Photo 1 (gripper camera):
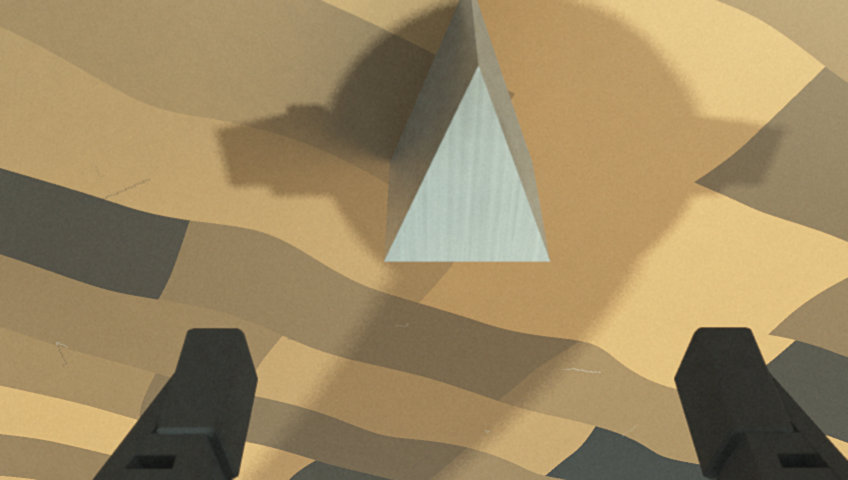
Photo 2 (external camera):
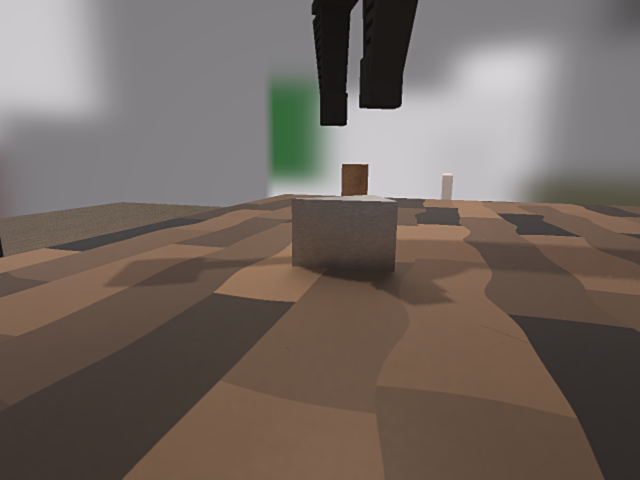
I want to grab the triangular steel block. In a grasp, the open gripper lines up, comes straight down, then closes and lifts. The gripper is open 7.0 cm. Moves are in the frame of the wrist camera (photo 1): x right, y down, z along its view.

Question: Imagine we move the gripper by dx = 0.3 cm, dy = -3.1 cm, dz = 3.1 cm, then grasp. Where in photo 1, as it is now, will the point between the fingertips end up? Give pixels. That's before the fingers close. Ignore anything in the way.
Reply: [470, 180]

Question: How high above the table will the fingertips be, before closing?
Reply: 3.1 cm

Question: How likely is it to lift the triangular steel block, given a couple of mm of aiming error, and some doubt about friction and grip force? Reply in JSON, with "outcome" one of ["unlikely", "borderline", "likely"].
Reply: {"outcome": "likely"}

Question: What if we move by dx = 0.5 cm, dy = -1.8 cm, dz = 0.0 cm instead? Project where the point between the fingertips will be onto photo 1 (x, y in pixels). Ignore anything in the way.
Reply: [499, 246]
